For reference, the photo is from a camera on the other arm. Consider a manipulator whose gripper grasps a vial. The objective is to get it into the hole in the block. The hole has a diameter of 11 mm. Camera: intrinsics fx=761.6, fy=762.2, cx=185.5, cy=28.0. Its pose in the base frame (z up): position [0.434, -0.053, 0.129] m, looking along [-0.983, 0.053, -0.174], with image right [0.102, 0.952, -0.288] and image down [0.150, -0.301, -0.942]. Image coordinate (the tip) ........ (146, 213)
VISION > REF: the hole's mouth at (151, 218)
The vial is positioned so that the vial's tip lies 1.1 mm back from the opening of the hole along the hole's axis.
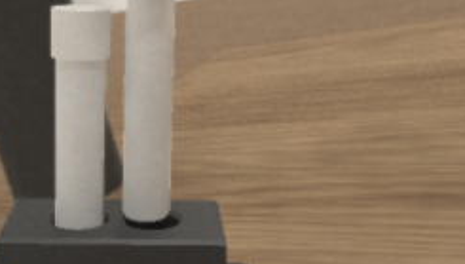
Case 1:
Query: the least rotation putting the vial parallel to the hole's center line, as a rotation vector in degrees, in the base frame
[0, 0, 0]

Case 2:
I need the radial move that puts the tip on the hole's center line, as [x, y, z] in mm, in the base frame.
[0.0, 1.1, -0.4]
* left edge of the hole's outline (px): (125, 218)
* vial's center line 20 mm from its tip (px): (148, 118)
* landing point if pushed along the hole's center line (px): (146, 218)
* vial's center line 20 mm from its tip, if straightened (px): (148, 118)
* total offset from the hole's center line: 1.2 mm
